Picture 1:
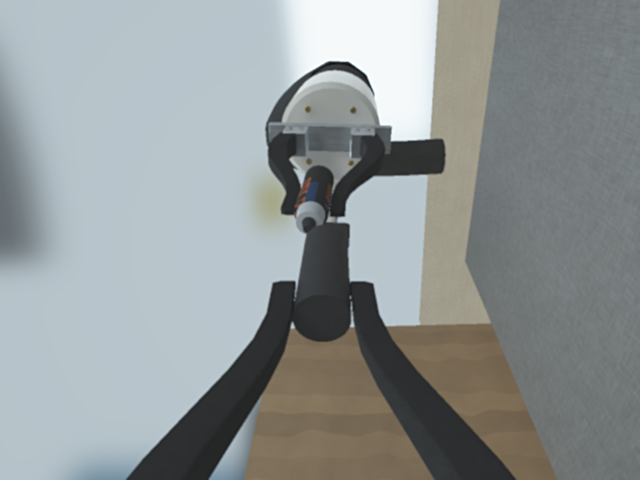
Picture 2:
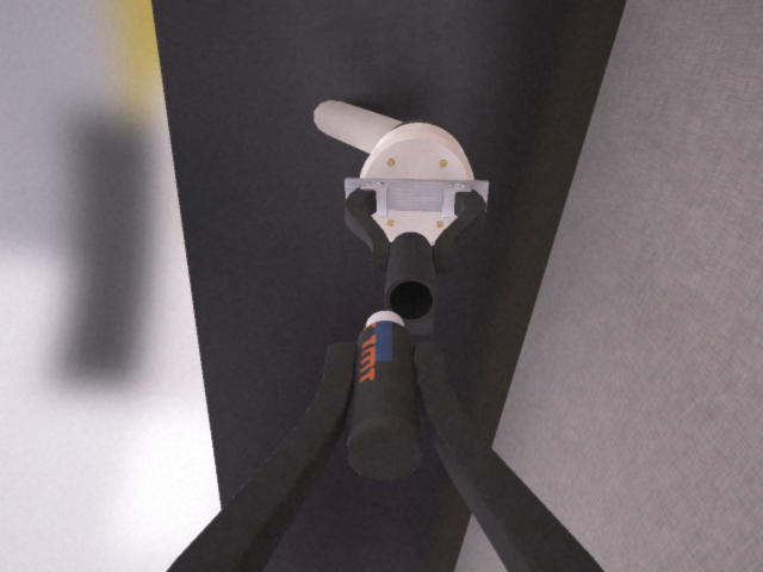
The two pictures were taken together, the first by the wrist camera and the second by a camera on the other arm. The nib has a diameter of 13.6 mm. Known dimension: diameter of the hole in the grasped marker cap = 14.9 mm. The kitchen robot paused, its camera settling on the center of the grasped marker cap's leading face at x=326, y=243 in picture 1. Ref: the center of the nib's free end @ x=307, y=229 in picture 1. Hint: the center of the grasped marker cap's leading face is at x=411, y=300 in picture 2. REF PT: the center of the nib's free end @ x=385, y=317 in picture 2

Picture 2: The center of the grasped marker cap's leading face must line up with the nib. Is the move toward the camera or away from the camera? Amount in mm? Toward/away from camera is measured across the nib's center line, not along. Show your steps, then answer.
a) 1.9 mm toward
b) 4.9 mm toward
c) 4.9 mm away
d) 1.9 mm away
Leading end at x=411, y=300, nib at x=385, y=317
Gap along the axis ≈ 7.1 mm
Pushed straight on, it lands at x=412, y=311
Its miss has a component of 5.0 px toward the camera
Scale that way ≈ 2.57 px/mm
Offset = 5.0 / 2.57 = 1.9 mm
Answer: d

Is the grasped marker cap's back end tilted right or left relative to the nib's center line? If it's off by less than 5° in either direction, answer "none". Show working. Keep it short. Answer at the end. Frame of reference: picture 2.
Leading end at x=411, y=300
50 mm back along its center line: x=410, y=252
If it were straight, that would be at x=405, y=245
The difference has a component of 4.9 px right
At about 2.26 px/mm, that's 4.9 / 2.26 = 2.2 mm
Its back end leans asin(2.2 / 50) = 3° that way, so its leading end points left
Answer: none

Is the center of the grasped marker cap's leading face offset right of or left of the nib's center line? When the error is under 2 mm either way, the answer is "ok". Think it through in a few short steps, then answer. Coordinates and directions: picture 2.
Leading end at x=411, y=300, nib at x=385, y=317
Gap along the axis ≈ 7.1 mm
Pushed straight on, it lands at x=412, y=311
Its miss has a component of 27.3 px right
Scale that way ≈ 3.0 px/mm
Offset = 27.3 / 3.0 = 9.1 mm
Answer: Right

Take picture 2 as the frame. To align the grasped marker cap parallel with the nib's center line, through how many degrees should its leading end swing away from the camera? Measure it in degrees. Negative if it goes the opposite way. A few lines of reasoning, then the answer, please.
Leading end at x=411, y=300
50 mm back along its center line: x=410, y=252
If it were straight, that would be at x=405, y=245
The difference has a component of 7.6 px away from the camera
At about 2.09 px/mm, that's 7.6 / 2.09 = 3.6 mm
Its back end leans asin(3.6 / 50) = 4° that way, so its leading end points toward the camera
Answer: 4
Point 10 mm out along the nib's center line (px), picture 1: x=304, y=241
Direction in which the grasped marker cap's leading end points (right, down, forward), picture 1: [0.03, -0.47, 0.88]
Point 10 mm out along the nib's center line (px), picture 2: x=385, y=302
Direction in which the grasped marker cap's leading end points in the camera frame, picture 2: [-0.05, 0.41, -0.91]
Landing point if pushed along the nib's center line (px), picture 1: x=327, y=235
